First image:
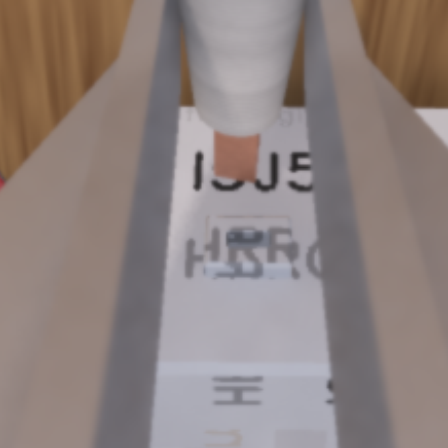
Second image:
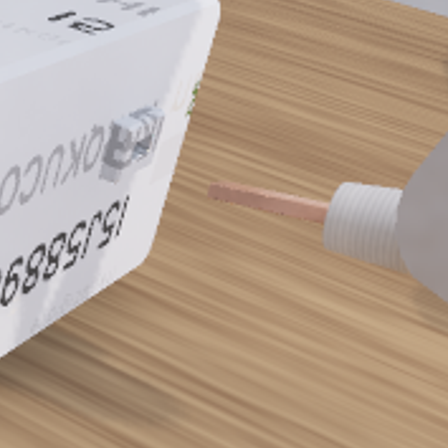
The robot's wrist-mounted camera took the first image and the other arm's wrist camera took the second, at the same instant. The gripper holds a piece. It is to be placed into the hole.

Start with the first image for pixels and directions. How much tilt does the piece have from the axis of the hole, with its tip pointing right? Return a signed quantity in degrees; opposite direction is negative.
-1
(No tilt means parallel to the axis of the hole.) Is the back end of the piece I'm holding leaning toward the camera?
Yes.
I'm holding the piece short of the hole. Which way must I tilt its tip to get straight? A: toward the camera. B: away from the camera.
A
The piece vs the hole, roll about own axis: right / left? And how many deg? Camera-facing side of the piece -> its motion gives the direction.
Left, 10°
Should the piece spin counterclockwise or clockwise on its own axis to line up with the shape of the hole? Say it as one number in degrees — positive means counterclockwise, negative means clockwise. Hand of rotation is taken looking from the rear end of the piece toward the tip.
10
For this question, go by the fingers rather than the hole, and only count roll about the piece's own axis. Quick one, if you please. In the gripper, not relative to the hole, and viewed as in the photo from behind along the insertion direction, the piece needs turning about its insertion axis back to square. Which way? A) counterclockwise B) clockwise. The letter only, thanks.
A
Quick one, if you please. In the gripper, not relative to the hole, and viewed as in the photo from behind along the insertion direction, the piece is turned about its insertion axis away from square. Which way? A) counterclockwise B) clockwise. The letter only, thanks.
B
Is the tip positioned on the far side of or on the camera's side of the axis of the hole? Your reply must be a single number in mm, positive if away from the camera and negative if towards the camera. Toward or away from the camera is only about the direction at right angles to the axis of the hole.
2.1
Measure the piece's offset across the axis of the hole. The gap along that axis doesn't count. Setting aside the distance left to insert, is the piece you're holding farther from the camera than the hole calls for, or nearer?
Farther
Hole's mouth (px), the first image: [248, 239]
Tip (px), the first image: [236, 173]
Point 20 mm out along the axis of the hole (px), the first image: [248, 116]
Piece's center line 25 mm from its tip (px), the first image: [240, 29]
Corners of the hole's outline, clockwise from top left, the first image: [226, 231], [270, 231], [270, 247], [226, 246]
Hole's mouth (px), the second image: [142, 147]
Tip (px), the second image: [215, 189]
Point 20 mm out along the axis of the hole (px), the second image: [319, 211]
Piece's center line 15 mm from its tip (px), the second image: [356, 220]
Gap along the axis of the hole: 8.7 mm
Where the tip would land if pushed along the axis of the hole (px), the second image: [142, 162]
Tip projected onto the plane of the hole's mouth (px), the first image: [236, 223]
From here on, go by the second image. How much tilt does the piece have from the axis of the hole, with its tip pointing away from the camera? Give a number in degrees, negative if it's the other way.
4
